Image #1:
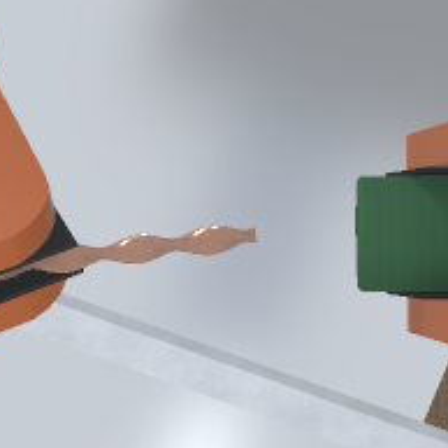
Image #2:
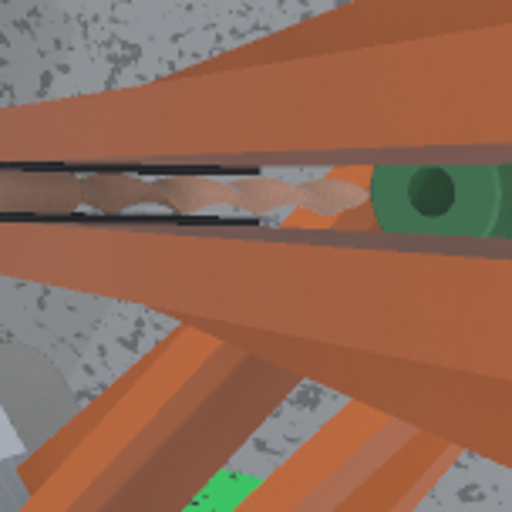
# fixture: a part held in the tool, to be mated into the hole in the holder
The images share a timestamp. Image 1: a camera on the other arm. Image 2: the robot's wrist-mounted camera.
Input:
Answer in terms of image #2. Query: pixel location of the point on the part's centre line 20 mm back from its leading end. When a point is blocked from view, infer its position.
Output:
(193, 195)
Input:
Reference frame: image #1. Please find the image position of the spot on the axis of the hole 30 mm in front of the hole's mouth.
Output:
(104, 235)
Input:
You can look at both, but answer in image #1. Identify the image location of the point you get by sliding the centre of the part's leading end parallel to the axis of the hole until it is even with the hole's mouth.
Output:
(357, 234)
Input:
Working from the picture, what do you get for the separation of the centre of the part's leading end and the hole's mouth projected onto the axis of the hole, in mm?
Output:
12
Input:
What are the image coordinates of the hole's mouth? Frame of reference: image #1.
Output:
(357, 233)
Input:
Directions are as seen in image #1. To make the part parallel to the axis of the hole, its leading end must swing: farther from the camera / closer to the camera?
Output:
closer
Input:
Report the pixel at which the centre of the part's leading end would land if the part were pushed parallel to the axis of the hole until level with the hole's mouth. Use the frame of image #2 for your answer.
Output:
(430, 192)
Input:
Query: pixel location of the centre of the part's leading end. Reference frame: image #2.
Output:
(354, 198)
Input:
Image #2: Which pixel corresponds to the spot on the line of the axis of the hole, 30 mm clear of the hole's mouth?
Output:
(228, 208)
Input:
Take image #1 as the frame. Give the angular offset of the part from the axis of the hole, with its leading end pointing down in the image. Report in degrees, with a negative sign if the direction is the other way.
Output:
-6.5
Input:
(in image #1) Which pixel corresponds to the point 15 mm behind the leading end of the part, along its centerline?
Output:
(130, 250)
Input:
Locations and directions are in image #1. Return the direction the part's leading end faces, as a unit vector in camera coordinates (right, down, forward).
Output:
[0.99, -0.12, -0.04]
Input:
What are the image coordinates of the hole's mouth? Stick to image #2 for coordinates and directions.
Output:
(431, 191)
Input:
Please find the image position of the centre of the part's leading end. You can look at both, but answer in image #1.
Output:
(255, 234)
